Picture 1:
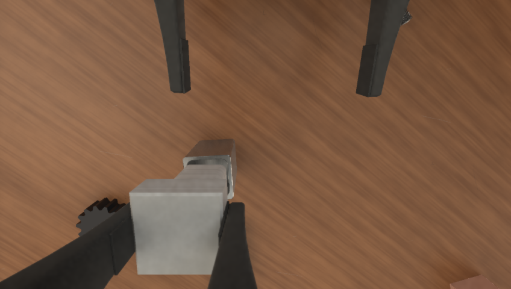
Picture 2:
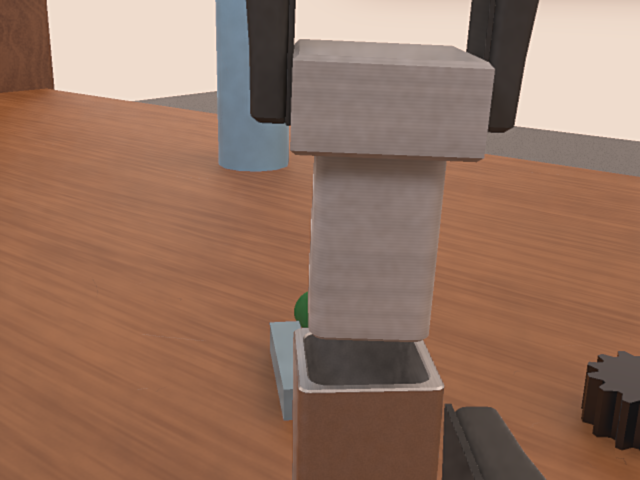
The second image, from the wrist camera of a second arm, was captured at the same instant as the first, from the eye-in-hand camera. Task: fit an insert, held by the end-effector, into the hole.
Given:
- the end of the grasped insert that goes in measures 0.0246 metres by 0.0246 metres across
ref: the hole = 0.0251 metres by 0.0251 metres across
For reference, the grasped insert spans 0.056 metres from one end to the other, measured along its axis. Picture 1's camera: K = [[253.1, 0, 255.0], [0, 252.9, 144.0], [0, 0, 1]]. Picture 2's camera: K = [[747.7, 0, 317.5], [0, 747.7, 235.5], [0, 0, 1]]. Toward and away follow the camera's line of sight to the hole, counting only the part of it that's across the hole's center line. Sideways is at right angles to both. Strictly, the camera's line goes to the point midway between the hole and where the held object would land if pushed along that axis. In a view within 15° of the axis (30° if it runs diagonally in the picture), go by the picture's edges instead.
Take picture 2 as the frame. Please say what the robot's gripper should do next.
Turn the insert 2.9° counterclockwise, as seen from its rear end. Then push it straight in.
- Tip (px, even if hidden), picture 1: (206, 184)
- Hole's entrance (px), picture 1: (208, 178)
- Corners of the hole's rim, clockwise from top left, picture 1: (186, 160), (226, 158), (229, 196), (190, 198)
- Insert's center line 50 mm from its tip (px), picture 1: (182, 228)
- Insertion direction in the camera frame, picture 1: [-0.03, -0.22, 0.97]
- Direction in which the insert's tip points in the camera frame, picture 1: [0.00, -0.20, 0.98]
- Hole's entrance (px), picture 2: (363, 355)
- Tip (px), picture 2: (365, 316)
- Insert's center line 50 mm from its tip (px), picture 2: (382, 81)
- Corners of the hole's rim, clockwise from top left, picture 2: (303, 331), (409, 330), (432, 382), (310, 384)
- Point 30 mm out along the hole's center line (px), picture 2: (368, 224)
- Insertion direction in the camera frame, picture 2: [-0.02, 0.95, 0.31]
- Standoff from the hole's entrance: 9 mm
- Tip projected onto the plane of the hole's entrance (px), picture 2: (363, 355)
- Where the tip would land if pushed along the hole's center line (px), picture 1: (208, 178)
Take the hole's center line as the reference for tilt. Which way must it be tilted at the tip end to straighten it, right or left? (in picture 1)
left
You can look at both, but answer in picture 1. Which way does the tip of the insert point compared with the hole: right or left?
Right
